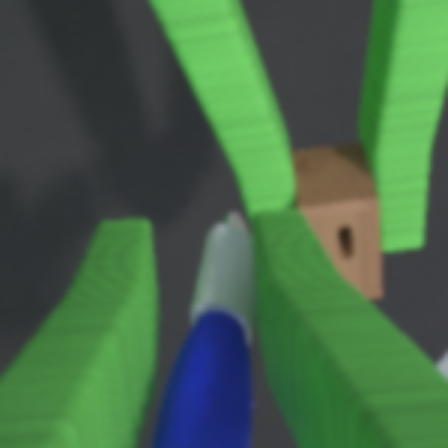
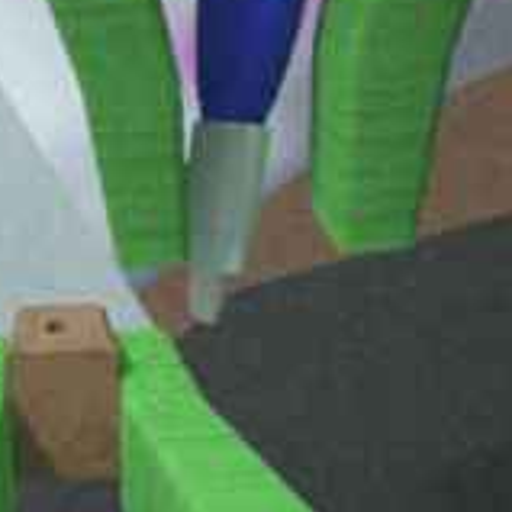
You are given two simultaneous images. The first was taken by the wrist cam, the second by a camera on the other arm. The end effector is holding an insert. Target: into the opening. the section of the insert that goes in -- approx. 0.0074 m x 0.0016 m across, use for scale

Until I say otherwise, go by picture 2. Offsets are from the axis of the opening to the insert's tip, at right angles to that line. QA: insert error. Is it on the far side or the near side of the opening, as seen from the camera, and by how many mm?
Near side, 9 mm

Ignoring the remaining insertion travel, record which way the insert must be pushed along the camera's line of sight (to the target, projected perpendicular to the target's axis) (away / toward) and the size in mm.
Away, 9 mm

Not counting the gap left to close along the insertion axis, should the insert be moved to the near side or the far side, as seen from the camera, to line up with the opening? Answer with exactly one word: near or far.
far

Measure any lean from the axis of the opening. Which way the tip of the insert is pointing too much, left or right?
It points too much to the left.

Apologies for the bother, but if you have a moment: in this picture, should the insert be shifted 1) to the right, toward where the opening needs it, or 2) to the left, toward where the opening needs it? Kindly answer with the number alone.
2
